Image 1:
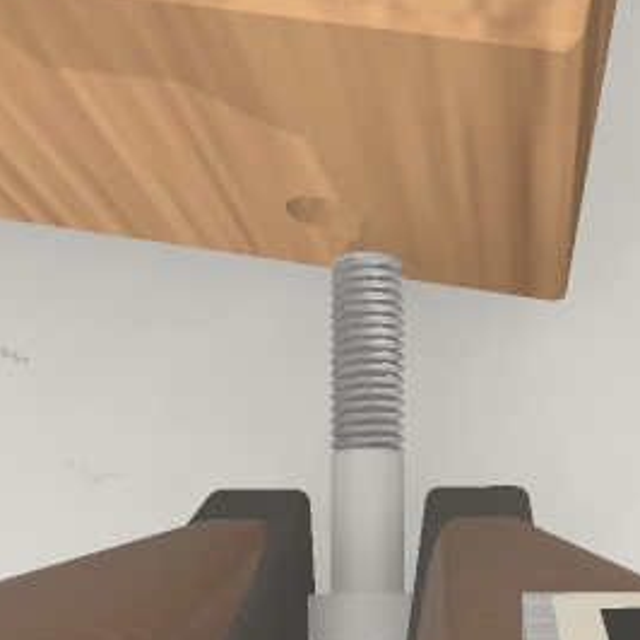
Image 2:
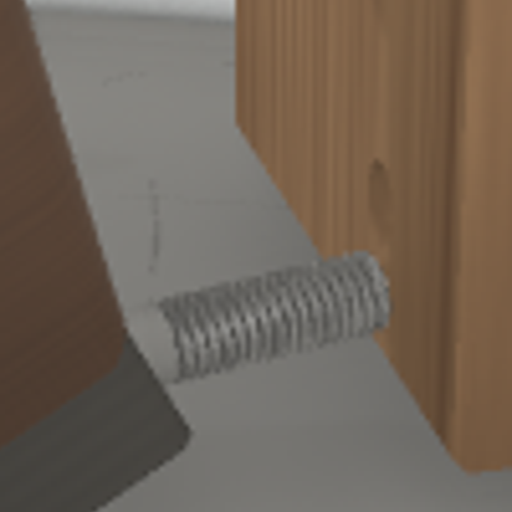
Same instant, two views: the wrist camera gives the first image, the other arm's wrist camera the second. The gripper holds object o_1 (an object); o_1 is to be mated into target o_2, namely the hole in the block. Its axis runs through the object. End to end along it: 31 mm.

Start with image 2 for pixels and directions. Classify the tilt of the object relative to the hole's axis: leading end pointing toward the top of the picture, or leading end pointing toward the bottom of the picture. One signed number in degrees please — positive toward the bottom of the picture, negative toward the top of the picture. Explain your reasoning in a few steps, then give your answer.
Leading end at [373, 290]
10 mm back along its center line: [241, 323]
If it were straight, that would be at [232, 303]
The difference has a component of 19.8 px toward the bottom of the picture
At about 14.61 px/mm, that's 19.8 / 14.61 = 1.4 mm
Its back end leans asin(1.4 / 10) = 8° that way, so its leading end points toward the top of the picture
Final answer: -8
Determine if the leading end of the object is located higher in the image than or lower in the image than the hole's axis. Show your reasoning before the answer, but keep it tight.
Leading end at [373, 290], hole at [380, 204]
Gap along the axis ≈ 1.2 mm
Pushed straight in, it lands at [389, 288]
Its miss has a component of 84.4 px toward the bottom of the picture
Scale that way ≈ 14.3 px/mm
Offset = 84.4 / 14.3 = 5.9 mm
Final answer: Lower
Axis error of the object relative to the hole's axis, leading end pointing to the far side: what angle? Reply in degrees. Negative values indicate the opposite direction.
8
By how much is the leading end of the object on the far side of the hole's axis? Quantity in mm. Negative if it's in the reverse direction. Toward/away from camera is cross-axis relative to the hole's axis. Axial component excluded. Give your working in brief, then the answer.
Image 2: leading end at [373, 290], hole at [380, 204]
Image 1: leading end at [367, 262], hole at [326, 215]
Let g be the gap along the axis, d the offset away from image 2's camera, and s the offset downward in image 2
s ≈ 5.9 mm
In image 2 it looks 1.0 mm out along the axis: 0.97 g + 0.26 d = 1.0
In image 1 it looks 4.0 mm across the axis (right is positive): -0.78 d + 0.63 s = 4.0
Solving: g = 1.1 mm, d = -0.4 mm
Final answer: -0.4
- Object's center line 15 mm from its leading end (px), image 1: [367, 443]
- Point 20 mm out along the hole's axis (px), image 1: [272, 464]
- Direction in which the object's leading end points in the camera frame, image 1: [-0.01, -0.99, 0.13]
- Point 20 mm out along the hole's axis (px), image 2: [97, 229]
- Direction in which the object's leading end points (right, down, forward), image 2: [0.89, -0.21, 0.39]
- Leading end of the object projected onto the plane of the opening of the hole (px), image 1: [370, 248]
